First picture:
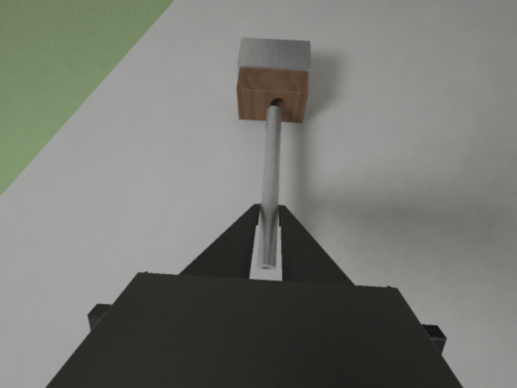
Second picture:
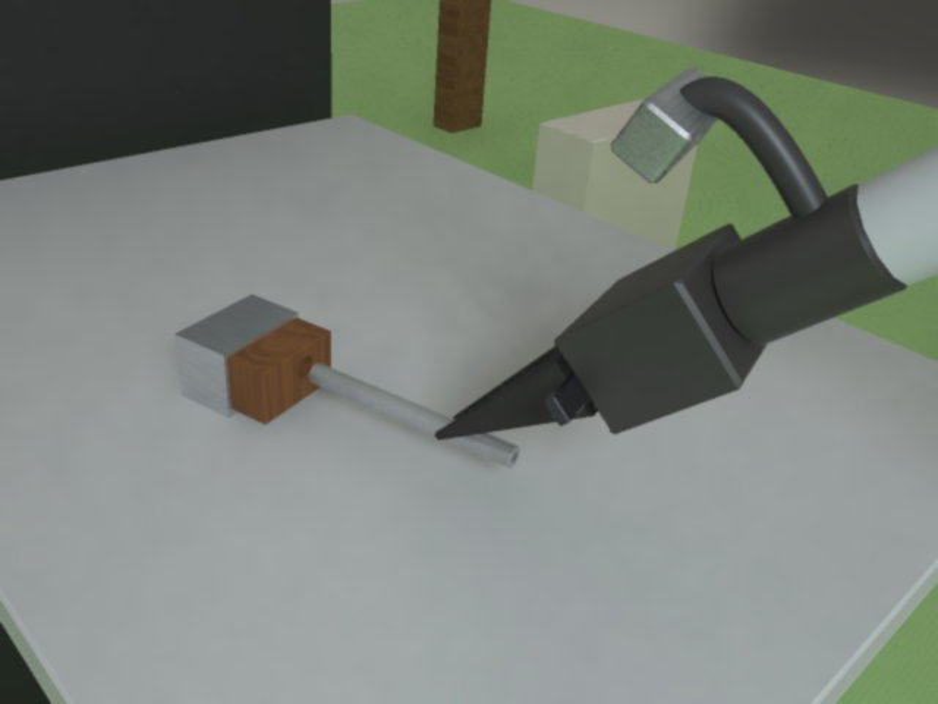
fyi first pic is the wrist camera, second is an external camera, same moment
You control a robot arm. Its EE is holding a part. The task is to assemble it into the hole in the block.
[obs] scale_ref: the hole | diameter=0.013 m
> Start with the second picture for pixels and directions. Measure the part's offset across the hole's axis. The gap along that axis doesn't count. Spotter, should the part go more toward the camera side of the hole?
No

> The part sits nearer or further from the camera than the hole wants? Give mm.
Nearer, 4 mm.

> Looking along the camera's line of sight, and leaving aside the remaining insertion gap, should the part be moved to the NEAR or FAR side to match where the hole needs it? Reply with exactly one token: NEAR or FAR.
FAR
